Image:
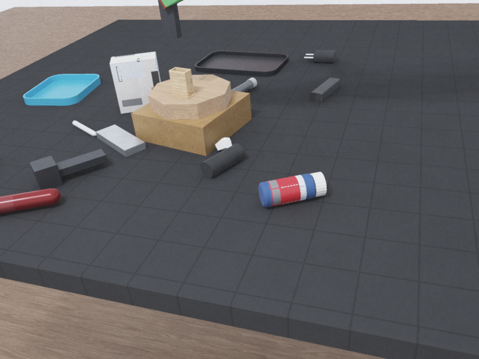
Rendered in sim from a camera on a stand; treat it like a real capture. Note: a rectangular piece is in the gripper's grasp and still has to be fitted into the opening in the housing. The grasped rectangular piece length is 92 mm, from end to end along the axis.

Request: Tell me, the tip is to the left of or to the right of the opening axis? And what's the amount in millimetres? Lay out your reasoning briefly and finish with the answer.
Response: Tip at (173, 36), opening at (179, 69)
Gap along the axis ≈ 45.3 mm
Pushed straight in, it lands at (178, 69)
Its miss has a component of 1.8 px to the left
Scale that way ≈ 0.73 px/mm
Offset = 1.8 / 0.73 = 2.5 mm
=> Left, 2.5 mm
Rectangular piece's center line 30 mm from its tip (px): (169, 13)
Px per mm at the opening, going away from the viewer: 0.2
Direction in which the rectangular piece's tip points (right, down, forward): [0.08, 0.82, 0.56]
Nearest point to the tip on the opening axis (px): (174, 36)
